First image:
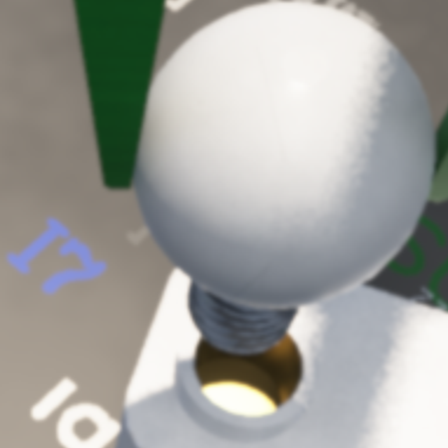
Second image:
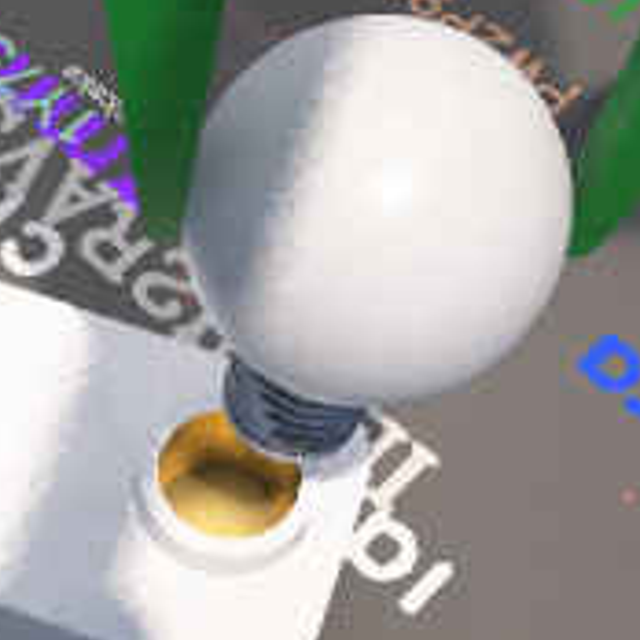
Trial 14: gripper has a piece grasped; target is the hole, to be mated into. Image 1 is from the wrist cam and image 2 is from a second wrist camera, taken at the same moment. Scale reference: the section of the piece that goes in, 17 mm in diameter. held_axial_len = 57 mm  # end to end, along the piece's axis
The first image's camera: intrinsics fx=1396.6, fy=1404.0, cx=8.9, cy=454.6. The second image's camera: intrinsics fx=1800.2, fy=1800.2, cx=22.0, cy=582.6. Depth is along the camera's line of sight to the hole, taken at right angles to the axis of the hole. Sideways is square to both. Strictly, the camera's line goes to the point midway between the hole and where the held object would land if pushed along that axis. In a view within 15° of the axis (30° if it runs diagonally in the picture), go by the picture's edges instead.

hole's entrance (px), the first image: [248, 362]
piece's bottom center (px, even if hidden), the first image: [241, 306]
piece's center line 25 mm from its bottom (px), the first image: [264, 217]
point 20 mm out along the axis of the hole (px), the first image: [272, 304]
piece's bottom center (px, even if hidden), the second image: [290, 401]
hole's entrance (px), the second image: [229, 473]
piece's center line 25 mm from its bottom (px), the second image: [339, 289]
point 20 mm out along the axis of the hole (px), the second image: [251, 399]
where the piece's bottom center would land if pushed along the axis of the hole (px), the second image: [265, 473]
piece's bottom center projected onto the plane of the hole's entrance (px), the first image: [220, 362]
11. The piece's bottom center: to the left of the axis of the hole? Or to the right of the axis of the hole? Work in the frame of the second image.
right
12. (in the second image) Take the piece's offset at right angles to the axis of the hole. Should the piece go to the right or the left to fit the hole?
It should go to the left.
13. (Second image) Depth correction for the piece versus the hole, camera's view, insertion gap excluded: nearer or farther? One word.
nearer
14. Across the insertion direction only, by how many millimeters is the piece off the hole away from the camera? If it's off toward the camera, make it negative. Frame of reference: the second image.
+1.5 mm
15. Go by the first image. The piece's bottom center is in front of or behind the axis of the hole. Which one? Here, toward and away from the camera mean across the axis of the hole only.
in front
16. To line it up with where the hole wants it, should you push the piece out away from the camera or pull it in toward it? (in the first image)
Push out
